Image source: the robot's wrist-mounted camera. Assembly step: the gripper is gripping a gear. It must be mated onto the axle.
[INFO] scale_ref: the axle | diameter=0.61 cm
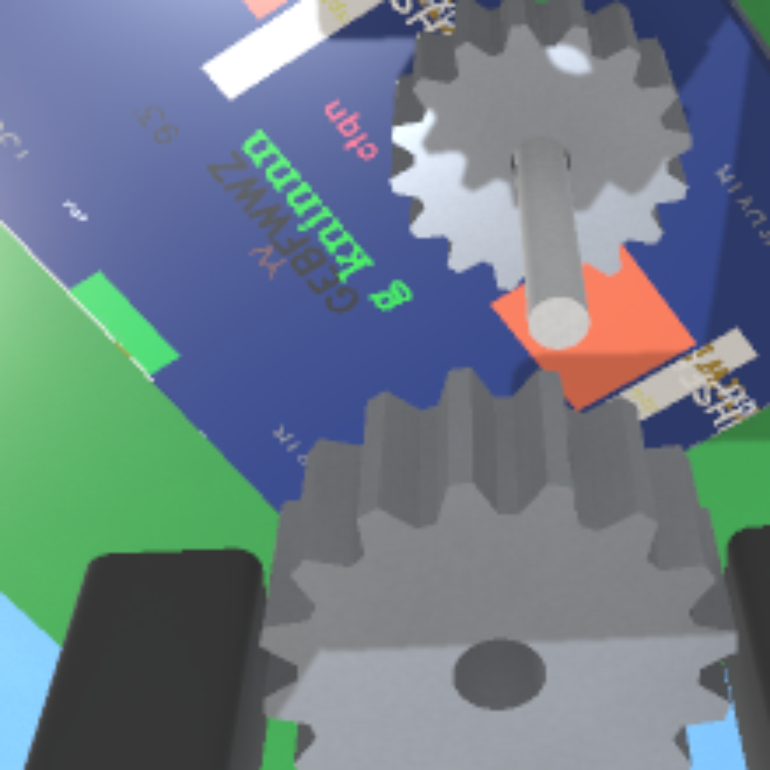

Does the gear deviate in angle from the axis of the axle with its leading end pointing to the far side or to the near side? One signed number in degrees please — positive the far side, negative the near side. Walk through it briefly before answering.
If it were straight, the gear would be seen about 42° from end-on
It's seen about 41° from end-on
Its rear end leans 42 - 41 = 1° to the near side, so its leading end points to the far side
Answer: 1
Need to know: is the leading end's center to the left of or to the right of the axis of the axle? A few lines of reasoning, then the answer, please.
Leading end at [495, 547], axle at [558, 323]
Gap along the axis ≈ 28.1 mm
Pushed straight on, it lands at [487, 351]
Its miss has a component of 72.8 px left
Scale that way ≈ 10.09 px/mm
Offset = 72.8 / 10.09 = 7.2 mm
Answer: left
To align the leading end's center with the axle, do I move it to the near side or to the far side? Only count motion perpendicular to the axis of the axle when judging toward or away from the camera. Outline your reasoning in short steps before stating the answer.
Leading end at [495, 547], axle at [558, 323]
Gap along the axis ≈ 28.1 mm
Pushed straight on, it lands at [487, 351]
Its miss has a component of 22.5 px to the far side
Scale that way ≈ 8.43 px/mm
Offset = 22.5 / 8.43 = 2.7 mm
Answer: near side
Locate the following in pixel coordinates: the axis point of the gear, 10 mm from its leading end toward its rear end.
[498, 635]
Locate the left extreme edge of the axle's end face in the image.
[528, 325]
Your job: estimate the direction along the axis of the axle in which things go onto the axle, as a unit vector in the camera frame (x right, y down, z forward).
[-0.04, -0.43, 0.90]
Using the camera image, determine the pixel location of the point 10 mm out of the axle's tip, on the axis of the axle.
[565, 384]
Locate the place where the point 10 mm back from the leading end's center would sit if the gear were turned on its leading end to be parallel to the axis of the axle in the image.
[498, 637]
